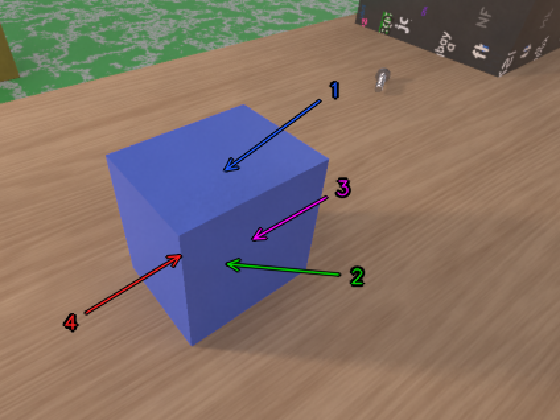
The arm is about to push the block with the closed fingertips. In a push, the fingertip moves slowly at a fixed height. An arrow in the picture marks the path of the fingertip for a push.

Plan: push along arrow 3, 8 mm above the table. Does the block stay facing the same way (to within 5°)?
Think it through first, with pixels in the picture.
The push goes from (326, 197) to (253, 238).
In the picture, it goes mostly left.
The center of mass is at (218, 220). Projected to the push's height, it's at (219, 257).
The push's line passes through the center of mass.
Pushing left, through the center of mass, slides it with almost no turn.
Answer: Yes.
